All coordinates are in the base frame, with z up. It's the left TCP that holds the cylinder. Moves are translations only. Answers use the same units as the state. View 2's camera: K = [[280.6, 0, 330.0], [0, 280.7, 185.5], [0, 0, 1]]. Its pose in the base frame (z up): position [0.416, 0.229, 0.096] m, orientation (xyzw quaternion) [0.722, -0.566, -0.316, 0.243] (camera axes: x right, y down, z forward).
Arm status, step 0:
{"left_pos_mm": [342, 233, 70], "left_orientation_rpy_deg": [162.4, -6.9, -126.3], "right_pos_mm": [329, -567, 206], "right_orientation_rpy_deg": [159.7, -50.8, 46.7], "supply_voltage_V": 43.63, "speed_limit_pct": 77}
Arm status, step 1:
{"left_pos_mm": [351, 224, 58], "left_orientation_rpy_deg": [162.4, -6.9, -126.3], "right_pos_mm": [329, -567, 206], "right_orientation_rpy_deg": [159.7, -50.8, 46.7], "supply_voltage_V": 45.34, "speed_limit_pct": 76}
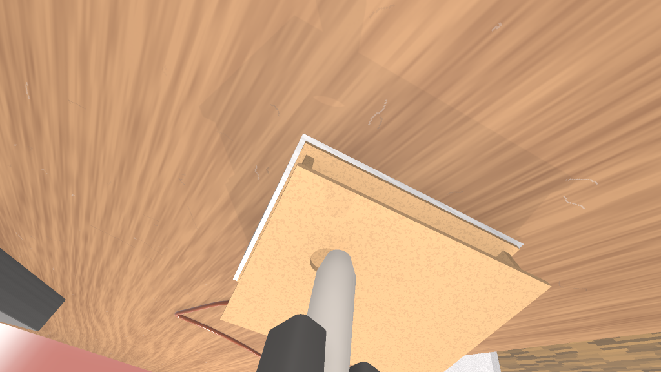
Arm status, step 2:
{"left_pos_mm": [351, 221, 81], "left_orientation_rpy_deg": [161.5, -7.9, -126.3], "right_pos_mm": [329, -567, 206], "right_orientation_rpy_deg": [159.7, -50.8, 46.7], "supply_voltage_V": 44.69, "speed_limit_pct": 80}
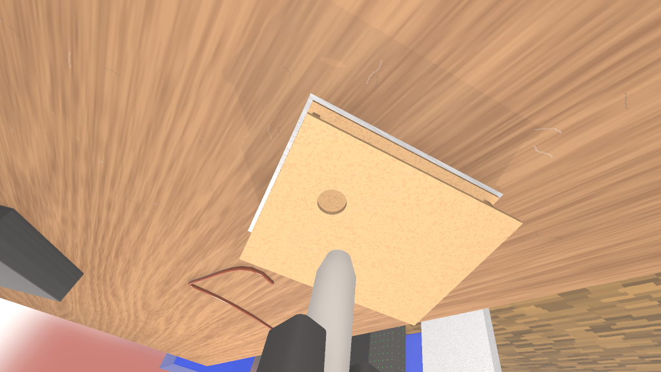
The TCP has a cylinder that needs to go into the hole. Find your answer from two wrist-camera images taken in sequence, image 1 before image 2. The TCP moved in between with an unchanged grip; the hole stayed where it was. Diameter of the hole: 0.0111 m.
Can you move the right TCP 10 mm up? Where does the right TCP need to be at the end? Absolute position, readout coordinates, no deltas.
[329, -567, 216]

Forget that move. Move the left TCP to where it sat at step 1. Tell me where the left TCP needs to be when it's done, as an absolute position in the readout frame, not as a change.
[351, 224, 58]
